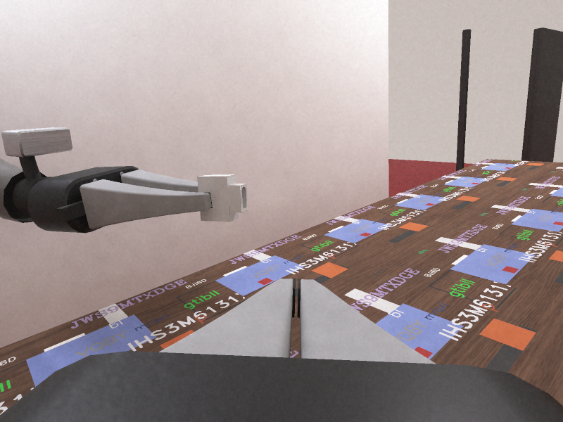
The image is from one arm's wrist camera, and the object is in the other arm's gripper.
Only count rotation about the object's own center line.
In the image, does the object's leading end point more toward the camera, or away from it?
toward
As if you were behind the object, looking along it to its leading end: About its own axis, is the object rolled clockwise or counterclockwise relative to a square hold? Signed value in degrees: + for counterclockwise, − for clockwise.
7
